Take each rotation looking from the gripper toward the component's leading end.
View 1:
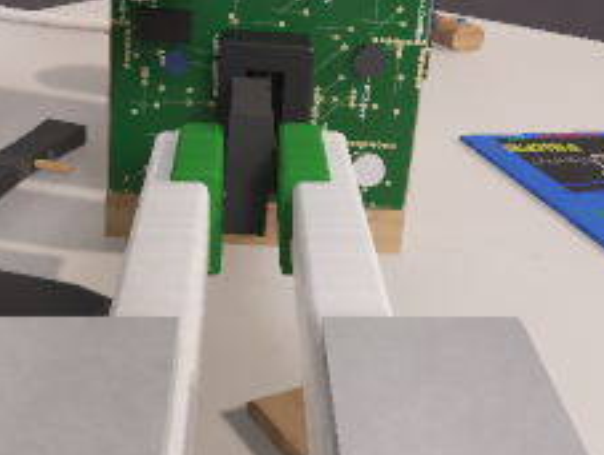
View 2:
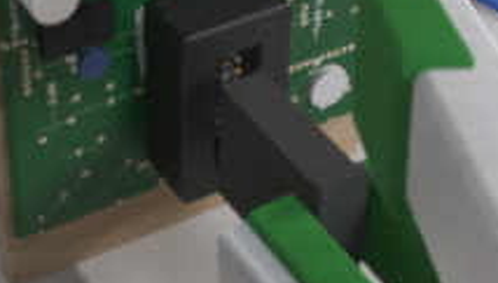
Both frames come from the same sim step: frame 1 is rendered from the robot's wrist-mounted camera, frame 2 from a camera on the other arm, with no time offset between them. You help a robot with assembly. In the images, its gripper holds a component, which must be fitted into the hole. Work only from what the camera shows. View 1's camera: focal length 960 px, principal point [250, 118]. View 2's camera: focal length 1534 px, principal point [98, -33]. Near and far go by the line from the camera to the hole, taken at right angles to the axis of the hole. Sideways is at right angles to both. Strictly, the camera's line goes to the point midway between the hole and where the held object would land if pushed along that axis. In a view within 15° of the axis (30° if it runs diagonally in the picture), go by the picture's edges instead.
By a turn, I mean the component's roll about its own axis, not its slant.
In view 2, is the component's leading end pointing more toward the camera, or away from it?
away
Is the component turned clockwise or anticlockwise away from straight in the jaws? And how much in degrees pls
4° clockwise
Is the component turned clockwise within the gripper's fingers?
yes
